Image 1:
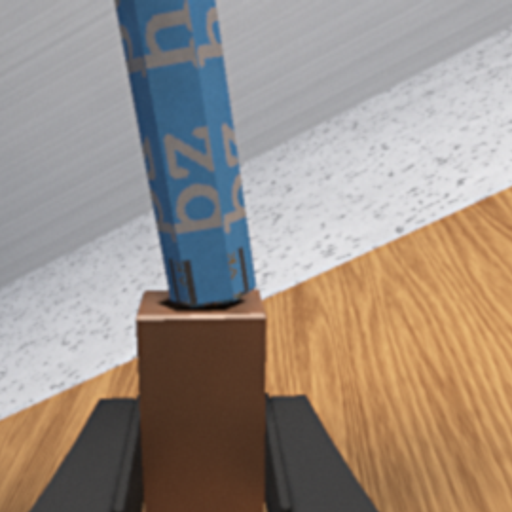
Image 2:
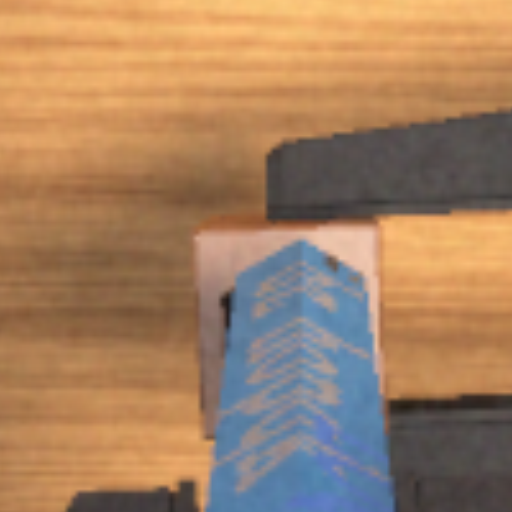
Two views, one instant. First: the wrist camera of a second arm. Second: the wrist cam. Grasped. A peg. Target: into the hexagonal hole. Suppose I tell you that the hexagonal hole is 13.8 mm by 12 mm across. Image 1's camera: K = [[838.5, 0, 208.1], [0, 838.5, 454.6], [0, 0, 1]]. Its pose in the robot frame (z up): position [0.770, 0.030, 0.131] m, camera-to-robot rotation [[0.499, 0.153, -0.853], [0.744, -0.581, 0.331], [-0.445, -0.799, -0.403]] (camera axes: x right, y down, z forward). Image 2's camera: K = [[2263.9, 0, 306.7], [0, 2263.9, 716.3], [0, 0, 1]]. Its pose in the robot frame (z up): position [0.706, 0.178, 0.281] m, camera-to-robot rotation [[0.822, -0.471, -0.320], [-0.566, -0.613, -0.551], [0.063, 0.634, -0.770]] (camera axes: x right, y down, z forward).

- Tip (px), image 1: (213, 296)
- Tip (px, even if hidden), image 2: (300, 310)
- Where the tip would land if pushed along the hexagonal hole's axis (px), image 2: (300, 310)
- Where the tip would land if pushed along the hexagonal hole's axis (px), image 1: (213, 303)
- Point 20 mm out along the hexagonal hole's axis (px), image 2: (289, 350)
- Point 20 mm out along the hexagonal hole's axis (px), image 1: (198, 165)
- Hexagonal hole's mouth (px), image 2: (290, 332)
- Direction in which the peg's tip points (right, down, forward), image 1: [0.17, 0.90, 0.39]
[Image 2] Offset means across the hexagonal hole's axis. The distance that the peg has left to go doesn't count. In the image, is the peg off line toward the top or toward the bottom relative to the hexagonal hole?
Toward the top
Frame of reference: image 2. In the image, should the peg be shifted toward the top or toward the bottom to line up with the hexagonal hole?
Toward the bottom
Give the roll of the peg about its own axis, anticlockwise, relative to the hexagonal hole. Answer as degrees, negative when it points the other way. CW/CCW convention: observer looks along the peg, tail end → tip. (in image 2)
-3
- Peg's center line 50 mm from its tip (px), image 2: (300, 464)
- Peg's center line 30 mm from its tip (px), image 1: (178, 85)
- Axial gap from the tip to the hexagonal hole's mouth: 1.1 mm
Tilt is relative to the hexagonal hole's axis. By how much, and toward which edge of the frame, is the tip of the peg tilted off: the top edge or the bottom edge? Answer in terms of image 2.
9° toward the top edge
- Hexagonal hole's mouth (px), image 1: (201, 301)
